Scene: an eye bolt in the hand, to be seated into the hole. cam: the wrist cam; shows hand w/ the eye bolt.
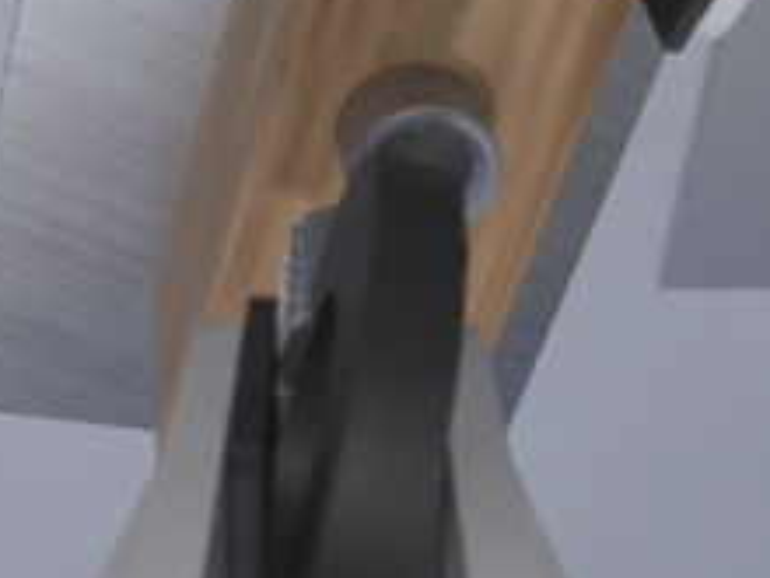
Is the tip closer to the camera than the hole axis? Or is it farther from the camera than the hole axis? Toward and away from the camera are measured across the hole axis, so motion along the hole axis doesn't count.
closer
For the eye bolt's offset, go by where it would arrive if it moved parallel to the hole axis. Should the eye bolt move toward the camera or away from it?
away
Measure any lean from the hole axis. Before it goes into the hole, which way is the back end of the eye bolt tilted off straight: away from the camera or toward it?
The back end is tilted 13.5° toward the camera.
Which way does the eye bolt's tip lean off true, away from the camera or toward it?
Away
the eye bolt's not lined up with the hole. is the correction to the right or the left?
to the right
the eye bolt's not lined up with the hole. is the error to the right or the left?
to the left
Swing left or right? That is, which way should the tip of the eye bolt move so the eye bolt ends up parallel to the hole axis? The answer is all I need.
left
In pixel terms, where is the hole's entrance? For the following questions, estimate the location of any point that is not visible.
(425, 177)
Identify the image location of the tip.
(337, 250)
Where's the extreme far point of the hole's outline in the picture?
(435, 218)
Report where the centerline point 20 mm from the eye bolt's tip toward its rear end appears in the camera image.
(335, 355)
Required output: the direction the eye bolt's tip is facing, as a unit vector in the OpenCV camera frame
[0.01, -0.25, 0.97]
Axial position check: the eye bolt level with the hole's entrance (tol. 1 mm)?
no
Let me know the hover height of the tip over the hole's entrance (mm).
12
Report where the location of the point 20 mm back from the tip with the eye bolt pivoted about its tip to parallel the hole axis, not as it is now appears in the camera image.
(367, 397)
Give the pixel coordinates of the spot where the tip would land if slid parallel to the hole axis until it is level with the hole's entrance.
(323, 181)
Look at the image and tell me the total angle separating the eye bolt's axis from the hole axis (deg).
14.2
